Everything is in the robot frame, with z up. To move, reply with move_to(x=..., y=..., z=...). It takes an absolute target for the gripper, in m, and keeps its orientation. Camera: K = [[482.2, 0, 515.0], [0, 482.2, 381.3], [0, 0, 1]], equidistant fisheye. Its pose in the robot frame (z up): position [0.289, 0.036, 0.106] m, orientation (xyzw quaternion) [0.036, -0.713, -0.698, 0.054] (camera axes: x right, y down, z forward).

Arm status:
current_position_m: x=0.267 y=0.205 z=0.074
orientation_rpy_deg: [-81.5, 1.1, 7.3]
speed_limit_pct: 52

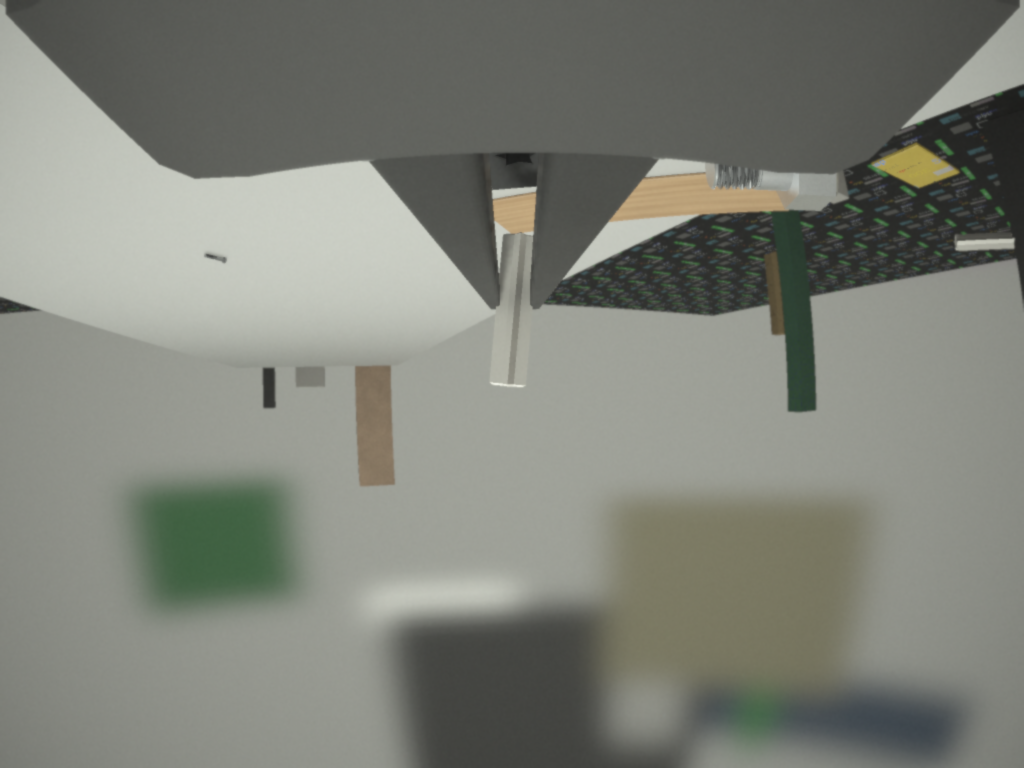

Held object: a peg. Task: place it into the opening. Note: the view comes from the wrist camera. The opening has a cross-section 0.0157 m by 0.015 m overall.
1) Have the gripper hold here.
move_to(x=0.267, y=0.205, z=0.074)
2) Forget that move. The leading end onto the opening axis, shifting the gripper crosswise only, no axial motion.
move_to(x=0.269, y=0.196, z=0.074)
